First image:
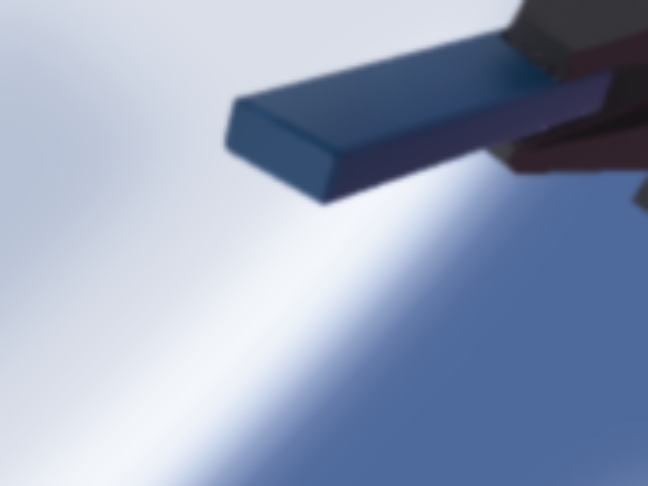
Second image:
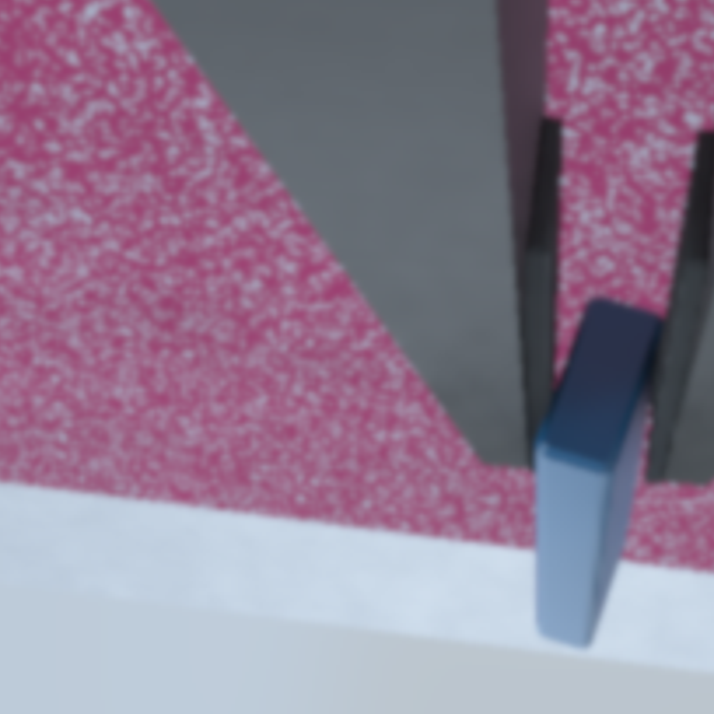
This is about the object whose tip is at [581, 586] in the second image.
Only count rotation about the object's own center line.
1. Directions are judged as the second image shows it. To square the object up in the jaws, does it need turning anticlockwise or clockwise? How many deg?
Anticlockwise, 12.5°
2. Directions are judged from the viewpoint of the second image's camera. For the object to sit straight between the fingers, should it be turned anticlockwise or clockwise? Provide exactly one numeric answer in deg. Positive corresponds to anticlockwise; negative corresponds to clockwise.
12.5
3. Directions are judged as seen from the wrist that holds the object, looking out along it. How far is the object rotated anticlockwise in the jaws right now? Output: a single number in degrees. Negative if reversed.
-12.5
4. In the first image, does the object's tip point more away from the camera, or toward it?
Toward
